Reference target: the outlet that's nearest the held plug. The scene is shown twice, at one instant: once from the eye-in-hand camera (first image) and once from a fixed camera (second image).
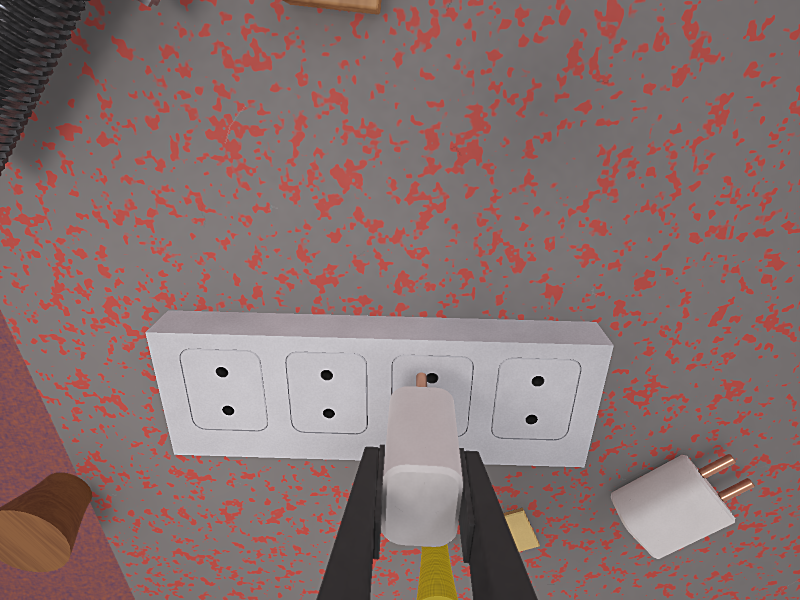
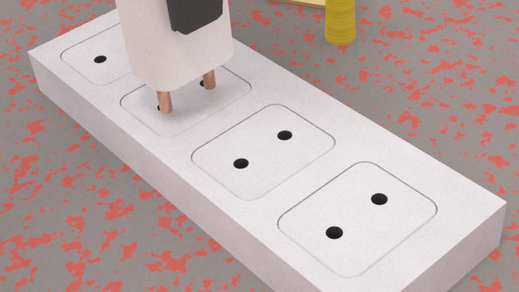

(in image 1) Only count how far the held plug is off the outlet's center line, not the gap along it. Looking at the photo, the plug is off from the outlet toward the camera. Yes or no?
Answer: Yes
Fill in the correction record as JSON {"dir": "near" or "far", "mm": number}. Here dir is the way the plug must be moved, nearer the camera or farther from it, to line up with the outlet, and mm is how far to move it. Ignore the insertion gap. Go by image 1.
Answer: {"dir": "far", "mm": 2}
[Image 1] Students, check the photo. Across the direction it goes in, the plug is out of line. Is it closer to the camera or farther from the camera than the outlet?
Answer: Closer
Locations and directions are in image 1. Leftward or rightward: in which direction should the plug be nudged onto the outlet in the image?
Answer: Rightward
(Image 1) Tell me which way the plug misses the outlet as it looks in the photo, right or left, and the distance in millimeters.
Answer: Left, 4 millimeters
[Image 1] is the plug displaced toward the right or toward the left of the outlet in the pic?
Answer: toward the left
